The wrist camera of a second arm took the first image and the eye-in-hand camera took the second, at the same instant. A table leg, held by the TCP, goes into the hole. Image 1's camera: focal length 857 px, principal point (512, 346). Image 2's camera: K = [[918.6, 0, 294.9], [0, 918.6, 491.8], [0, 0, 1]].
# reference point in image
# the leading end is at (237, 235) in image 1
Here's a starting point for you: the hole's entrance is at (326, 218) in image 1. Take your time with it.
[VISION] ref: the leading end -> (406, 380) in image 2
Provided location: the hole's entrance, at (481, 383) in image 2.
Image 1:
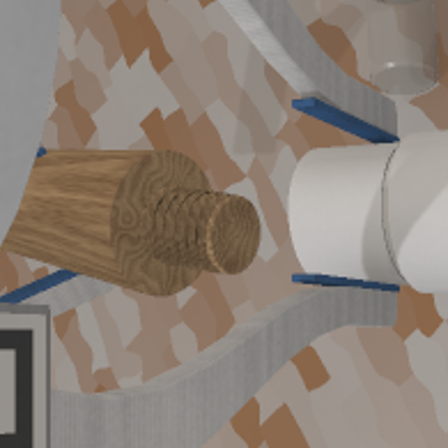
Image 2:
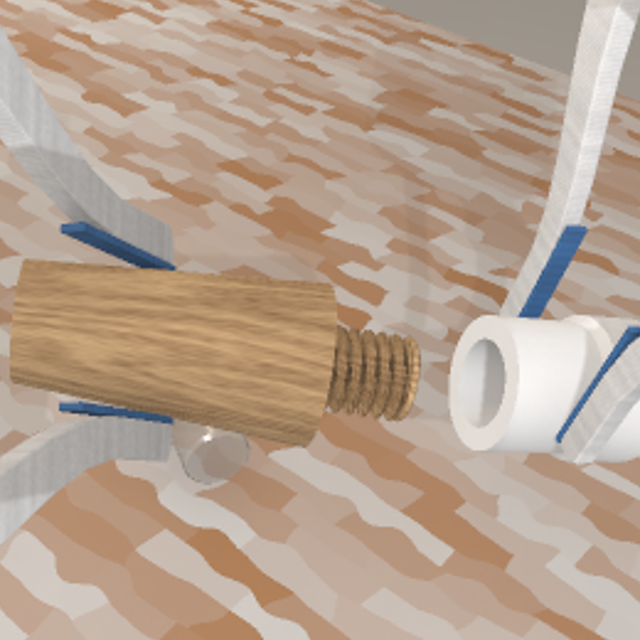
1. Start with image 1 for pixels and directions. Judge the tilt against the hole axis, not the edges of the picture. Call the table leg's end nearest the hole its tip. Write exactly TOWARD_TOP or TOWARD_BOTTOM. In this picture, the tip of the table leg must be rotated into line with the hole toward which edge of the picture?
TOWARD_TOP
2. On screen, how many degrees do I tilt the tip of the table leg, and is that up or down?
9°, up
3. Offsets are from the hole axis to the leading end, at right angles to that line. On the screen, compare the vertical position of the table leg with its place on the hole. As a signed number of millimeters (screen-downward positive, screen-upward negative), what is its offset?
+2.7 mm
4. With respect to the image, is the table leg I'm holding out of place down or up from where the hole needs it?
down
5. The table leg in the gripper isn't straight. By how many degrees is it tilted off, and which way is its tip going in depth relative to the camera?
4°, tip toward the camera
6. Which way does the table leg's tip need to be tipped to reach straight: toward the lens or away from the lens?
Away from the lens, by 4°.
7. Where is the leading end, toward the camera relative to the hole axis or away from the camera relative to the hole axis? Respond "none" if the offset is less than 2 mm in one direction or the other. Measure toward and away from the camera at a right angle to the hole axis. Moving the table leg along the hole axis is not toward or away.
toward
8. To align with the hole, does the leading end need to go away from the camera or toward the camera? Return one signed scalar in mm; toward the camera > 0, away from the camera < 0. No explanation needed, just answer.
-3.2
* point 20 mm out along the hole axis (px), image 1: (237, 222)
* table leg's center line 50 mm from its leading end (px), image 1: (47, 205)
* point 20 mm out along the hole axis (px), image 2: (386, 378)
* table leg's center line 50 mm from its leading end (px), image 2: (128, 338)
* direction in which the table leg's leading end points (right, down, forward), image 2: [0.97, 0.12, 0.20]
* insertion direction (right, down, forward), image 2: [0.94, 0.01, 0.33]
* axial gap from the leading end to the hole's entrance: 18.0 mm
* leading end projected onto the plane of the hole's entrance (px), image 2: (492, 384)
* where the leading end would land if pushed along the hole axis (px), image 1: (318, 232)
